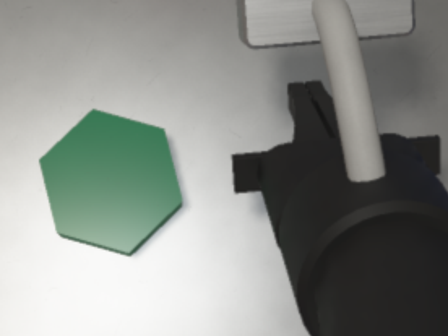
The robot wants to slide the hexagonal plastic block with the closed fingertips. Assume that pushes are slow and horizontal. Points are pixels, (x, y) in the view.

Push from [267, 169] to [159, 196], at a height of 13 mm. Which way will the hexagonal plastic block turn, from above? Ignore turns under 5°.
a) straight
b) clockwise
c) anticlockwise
b
